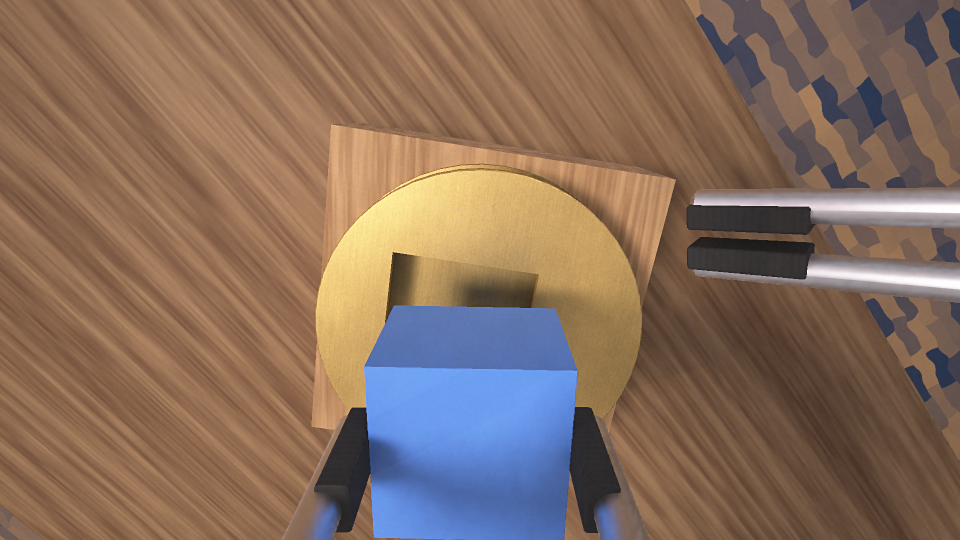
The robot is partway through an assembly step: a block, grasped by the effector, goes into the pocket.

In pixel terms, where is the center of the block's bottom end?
[473, 378]

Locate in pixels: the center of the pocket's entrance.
[455, 330]

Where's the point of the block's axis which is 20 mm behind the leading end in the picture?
[472, 410]

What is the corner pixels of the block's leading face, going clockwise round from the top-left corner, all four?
[394, 305], [555, 308], [546, 446], [399, 443]

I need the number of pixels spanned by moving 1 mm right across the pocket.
2.5

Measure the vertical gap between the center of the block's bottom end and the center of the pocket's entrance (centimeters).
2.59

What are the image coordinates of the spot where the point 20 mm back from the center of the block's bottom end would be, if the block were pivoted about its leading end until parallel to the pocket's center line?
[472, 410]

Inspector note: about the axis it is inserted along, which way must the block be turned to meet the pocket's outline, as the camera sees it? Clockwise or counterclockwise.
clockwise

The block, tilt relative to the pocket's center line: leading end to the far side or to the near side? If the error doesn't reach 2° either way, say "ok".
ok

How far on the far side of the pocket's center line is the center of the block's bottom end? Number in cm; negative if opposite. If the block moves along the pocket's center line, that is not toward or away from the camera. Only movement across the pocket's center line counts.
0.62

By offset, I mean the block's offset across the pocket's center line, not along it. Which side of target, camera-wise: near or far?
Far.

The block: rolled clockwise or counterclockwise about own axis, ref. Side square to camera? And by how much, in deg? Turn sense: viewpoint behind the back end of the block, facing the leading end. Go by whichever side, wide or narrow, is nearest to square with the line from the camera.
2° counterclockwise
